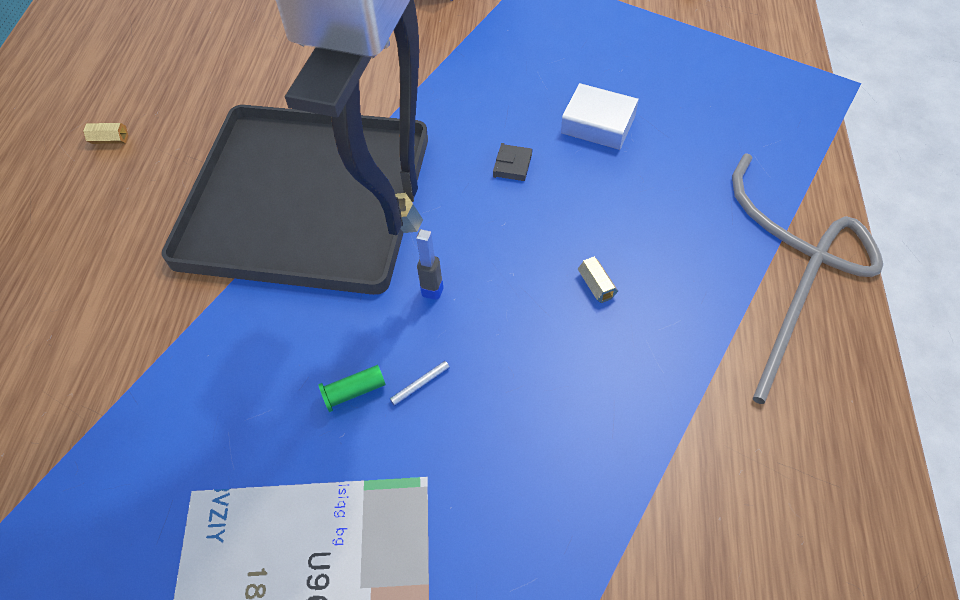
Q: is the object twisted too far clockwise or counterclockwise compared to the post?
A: counterclockwise

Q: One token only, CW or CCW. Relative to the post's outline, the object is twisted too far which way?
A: CCW

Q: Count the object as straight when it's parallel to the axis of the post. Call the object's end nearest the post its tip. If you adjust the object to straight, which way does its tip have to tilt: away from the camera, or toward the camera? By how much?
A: Toward the camera, 18 degrees

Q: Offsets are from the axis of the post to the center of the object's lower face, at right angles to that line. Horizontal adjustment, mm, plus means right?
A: 5.8 mm

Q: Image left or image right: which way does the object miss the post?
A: Image left

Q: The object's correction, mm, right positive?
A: 5.8 mm

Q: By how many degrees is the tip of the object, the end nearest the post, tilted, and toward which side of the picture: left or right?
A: 10° to the right

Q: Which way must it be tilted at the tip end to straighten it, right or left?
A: left

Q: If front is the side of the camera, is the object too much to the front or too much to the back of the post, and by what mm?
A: Too much to the back, 3.0 mm.
